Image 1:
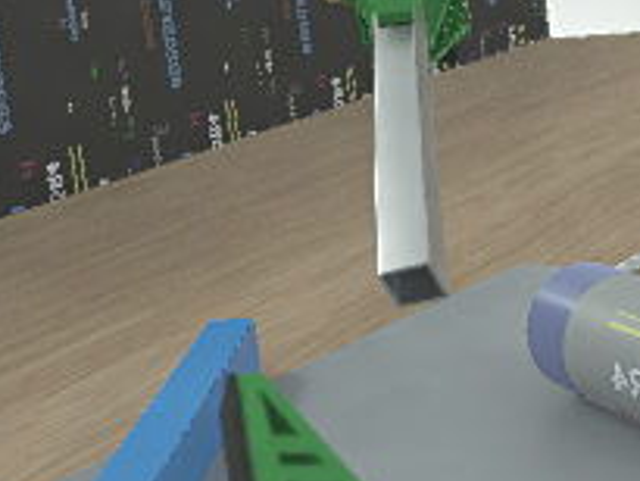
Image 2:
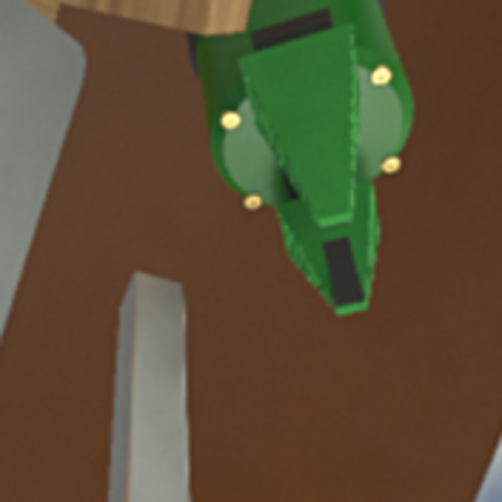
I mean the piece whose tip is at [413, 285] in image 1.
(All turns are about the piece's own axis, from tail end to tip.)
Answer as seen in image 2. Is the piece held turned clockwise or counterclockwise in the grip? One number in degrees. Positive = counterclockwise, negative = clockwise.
-15
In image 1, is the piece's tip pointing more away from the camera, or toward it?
Toward
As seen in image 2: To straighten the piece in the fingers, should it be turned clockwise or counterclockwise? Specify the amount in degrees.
15° counterclockwise
